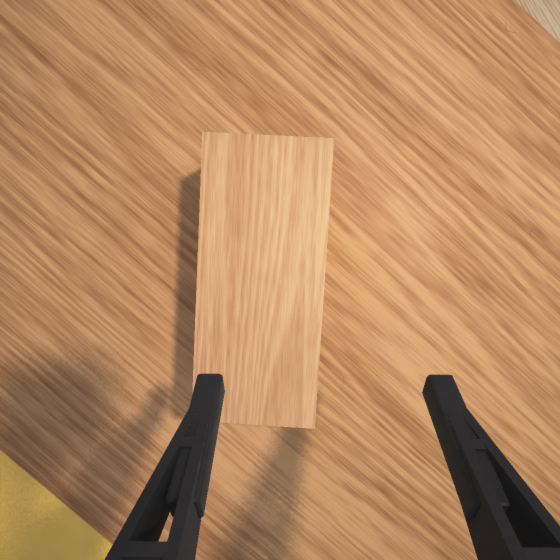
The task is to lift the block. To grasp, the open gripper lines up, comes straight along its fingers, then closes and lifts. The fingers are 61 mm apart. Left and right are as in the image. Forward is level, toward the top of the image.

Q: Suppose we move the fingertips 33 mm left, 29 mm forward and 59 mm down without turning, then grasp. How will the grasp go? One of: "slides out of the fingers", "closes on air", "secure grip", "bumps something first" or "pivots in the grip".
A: bumps something first

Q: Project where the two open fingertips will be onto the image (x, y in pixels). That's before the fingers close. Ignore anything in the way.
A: (174, 275) and (308, 275)
